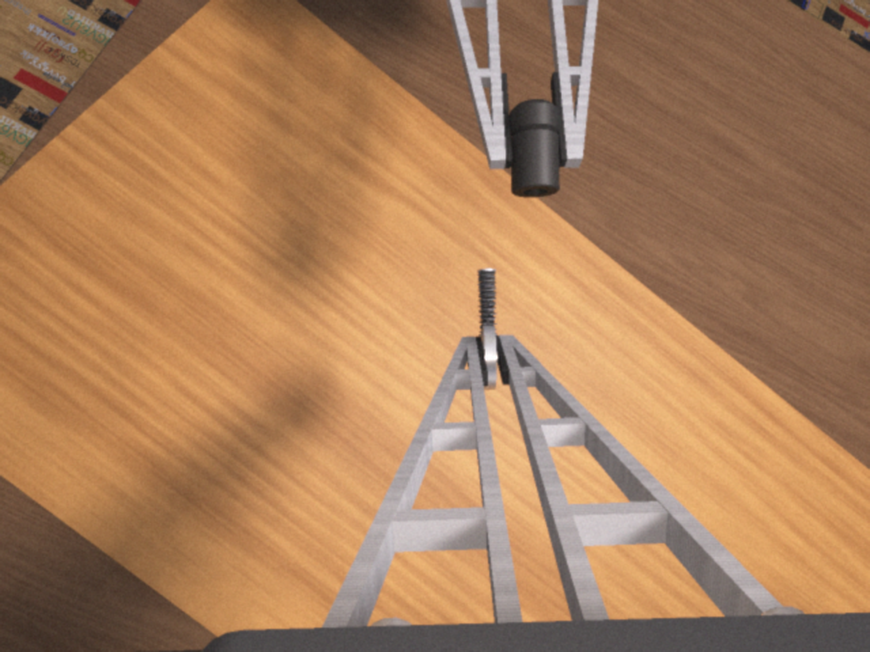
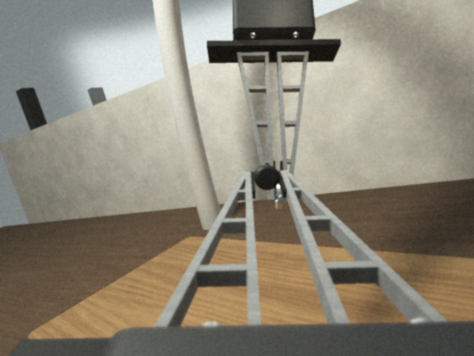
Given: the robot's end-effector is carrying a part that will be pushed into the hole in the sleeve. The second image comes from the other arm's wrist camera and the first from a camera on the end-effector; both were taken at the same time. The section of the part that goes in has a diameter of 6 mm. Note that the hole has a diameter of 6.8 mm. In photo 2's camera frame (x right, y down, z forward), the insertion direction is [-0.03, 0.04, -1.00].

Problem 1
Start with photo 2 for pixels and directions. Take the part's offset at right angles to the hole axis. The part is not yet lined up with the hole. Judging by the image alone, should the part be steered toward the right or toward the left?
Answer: Toward the left
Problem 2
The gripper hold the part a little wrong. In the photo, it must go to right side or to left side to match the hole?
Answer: Left side
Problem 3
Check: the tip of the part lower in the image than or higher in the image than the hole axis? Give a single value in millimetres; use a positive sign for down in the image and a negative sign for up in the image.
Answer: 15.9
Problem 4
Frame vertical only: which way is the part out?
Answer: Toward the bottom
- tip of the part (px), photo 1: (486, 269)
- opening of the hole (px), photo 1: (535, 192)
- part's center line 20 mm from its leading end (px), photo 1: (487, 335)
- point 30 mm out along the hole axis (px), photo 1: (537, 299)
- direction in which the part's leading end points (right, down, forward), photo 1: [-0.02, -1.00, 0.02]
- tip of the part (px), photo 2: (282, 199)
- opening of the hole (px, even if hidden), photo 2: (264, 176)
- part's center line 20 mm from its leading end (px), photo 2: (279, 196)
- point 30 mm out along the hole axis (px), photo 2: (262, 174)
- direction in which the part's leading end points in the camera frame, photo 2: [-0.03, 0.04, -1.00]
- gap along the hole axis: 19.4 mm
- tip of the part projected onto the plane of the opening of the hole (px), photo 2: (286, 203)
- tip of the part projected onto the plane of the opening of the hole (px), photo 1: (485, 206)
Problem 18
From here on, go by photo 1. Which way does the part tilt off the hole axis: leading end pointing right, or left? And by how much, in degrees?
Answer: 0.0 deg
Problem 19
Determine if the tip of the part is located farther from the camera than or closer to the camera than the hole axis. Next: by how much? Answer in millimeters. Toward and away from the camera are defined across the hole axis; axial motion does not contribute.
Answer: 14.6 mm farther
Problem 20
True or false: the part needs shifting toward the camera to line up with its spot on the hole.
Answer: True
